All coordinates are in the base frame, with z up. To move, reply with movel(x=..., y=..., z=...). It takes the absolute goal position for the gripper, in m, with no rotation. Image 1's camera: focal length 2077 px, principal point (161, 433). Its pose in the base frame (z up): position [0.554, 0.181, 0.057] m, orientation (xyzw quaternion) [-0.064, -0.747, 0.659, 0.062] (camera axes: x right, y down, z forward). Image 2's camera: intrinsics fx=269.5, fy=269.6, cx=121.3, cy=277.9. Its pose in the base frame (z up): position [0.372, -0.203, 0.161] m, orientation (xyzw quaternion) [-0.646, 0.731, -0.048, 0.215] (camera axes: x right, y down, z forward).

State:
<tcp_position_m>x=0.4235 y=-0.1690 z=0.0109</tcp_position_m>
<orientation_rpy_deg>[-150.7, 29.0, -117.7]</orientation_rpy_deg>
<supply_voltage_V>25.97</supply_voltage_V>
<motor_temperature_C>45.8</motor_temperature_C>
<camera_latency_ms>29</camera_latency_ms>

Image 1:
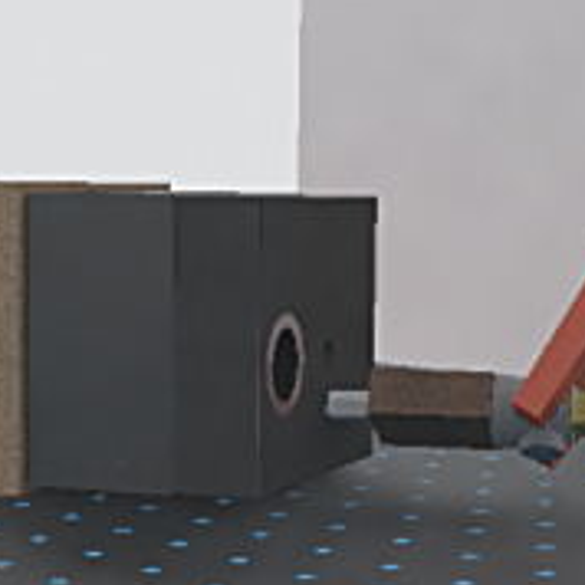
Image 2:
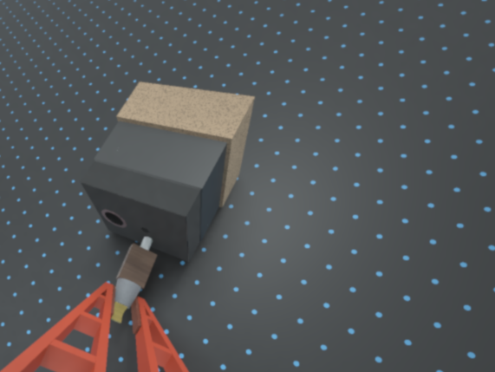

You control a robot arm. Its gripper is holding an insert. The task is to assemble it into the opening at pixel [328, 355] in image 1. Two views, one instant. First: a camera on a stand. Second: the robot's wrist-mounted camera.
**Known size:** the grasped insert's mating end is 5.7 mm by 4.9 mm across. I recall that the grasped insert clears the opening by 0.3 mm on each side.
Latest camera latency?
29 ms
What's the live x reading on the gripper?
0.4235
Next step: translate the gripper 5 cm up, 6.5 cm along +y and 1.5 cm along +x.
movel(x=0.4385, y=-0.1040, z=0.0609)
